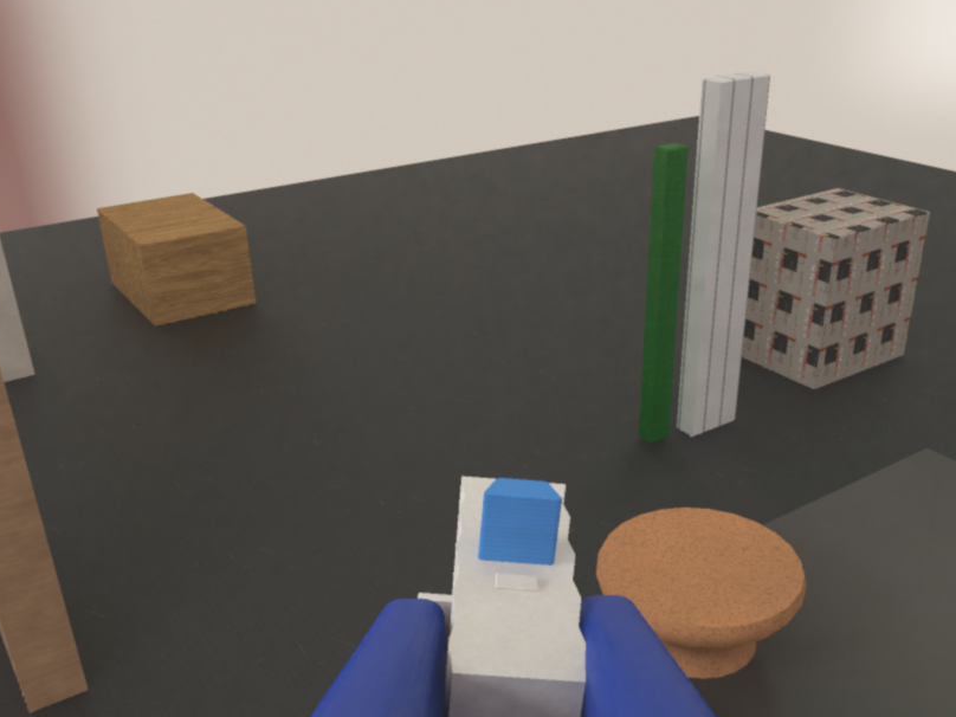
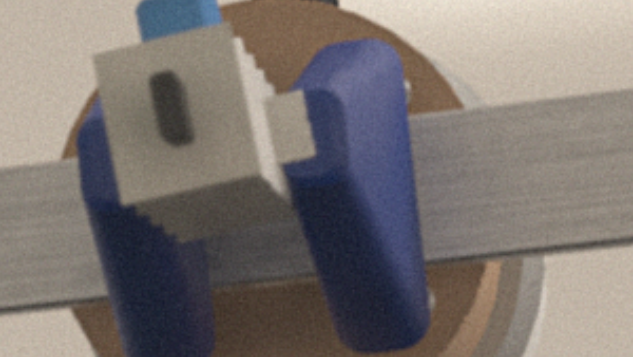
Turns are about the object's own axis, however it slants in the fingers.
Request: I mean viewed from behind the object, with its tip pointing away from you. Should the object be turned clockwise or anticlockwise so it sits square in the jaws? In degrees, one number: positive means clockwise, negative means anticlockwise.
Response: -6.0

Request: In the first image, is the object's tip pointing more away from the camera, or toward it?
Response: away
